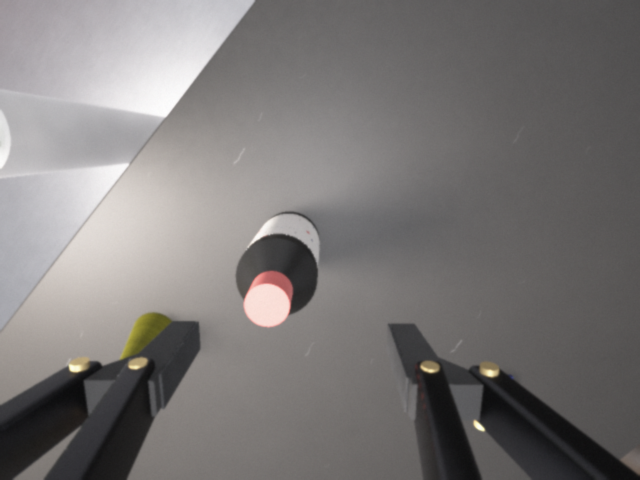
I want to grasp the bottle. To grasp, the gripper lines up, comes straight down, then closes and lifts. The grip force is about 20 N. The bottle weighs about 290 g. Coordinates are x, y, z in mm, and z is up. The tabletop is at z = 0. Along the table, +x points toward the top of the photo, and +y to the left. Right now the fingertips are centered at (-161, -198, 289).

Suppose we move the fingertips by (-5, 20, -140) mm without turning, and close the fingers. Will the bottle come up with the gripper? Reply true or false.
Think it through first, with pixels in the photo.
Open fingertips: (231, 247) and (325, 248)
Their height above the table: 149 mm
Way in: clear.
Between the pads: nothing. They close 11 mm to the side of it.
Answer: false

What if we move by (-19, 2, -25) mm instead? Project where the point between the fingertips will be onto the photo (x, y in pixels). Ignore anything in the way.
(292, 351)

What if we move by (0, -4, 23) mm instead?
(301, 373)
